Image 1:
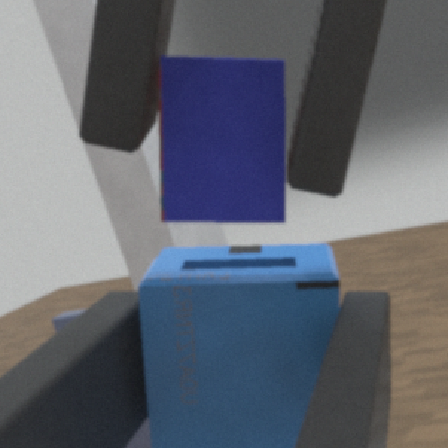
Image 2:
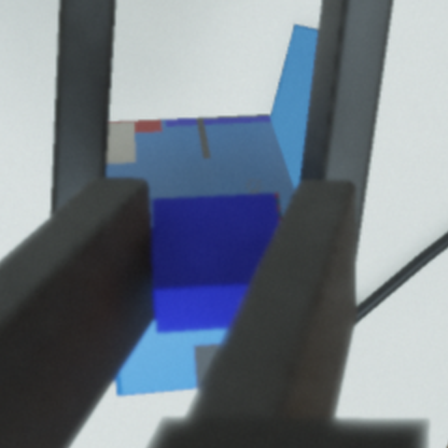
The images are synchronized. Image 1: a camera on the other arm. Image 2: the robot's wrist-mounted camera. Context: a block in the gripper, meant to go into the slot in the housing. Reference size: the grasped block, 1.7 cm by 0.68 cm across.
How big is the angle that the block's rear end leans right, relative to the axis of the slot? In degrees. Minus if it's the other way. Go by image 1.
2.4
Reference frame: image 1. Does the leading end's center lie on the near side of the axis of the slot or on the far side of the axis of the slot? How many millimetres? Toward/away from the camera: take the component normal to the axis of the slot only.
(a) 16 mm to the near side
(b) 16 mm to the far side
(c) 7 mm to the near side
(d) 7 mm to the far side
a
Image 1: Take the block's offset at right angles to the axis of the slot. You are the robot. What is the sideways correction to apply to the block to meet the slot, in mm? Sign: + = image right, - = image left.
+2 mm
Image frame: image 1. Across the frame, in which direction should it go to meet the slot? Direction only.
right
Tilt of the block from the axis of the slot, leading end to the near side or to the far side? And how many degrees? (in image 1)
near side, 8.1°
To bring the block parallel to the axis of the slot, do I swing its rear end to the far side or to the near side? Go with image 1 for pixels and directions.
near side
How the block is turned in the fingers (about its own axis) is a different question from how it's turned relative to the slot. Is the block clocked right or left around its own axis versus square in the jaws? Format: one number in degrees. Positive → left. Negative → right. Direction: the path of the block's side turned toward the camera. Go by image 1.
2.8
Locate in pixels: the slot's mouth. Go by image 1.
(239, 263)
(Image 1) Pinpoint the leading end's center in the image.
(225, 222)
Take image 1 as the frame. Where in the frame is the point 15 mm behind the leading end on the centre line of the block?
(223, 114)
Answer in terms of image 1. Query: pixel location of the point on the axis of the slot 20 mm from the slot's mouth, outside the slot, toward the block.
(232, 136)
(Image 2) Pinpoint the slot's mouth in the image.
(212, 292)
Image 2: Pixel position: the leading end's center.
(216, 215)
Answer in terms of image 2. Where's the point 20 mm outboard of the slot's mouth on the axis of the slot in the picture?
(222, 356)
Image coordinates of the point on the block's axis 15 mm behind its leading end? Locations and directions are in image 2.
(221, 275)
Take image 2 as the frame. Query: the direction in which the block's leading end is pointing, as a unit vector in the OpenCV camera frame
[-0.20, -0.55, 0.81]
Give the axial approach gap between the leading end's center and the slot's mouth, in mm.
9 mm
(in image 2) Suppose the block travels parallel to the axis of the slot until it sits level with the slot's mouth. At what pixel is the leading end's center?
(212, 191)
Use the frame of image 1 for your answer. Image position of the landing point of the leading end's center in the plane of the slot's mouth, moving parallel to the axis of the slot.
(229, 286)
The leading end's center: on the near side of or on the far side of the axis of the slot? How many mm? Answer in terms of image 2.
near side, 16 mm
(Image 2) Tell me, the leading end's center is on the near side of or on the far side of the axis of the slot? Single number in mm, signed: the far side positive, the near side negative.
-16
